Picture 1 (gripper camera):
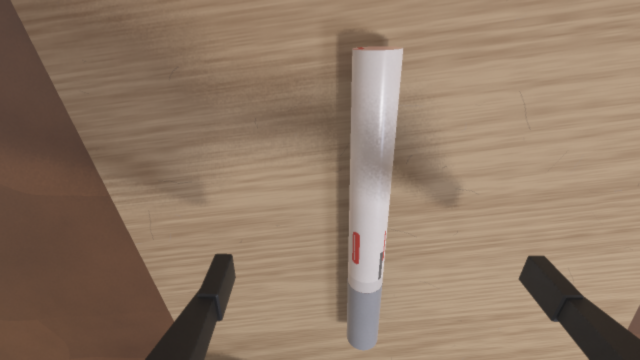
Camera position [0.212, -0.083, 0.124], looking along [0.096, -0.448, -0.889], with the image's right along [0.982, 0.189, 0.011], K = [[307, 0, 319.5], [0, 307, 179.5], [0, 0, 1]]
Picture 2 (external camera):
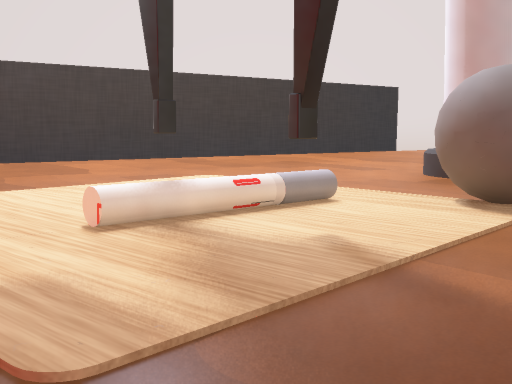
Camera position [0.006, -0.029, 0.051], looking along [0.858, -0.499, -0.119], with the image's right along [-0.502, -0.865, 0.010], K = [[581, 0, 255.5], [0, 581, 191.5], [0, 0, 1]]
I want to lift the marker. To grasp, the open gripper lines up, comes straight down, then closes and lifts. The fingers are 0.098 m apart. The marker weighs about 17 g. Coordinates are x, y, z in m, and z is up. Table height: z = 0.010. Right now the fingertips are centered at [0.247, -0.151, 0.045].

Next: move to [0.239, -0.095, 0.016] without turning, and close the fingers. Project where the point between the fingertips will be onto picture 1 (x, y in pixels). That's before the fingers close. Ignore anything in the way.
[386, 76]

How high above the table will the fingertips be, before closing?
0.006 m

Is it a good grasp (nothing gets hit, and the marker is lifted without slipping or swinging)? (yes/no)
yes
